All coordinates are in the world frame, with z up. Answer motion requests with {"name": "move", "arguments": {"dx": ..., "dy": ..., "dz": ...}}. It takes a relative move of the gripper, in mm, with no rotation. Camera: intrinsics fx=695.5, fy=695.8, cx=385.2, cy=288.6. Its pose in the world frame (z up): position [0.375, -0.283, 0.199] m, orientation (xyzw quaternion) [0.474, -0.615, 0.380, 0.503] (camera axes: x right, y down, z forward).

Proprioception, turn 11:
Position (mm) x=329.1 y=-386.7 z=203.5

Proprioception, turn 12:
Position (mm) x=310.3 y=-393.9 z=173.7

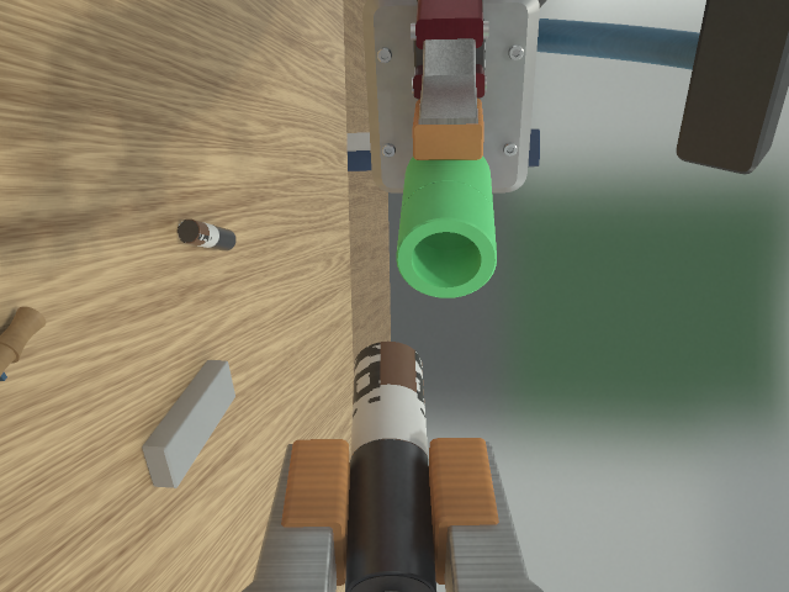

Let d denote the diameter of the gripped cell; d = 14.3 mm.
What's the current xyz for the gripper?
x=310.3 y=-393.9 z=173.7

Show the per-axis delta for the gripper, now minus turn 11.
x=-18.8 y=-7.2 z=-29.8

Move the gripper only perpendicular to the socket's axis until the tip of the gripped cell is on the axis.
{"name": "move", "arguments": {"dx": 6.1, "dy": 1.5, "dz": 12.3}}
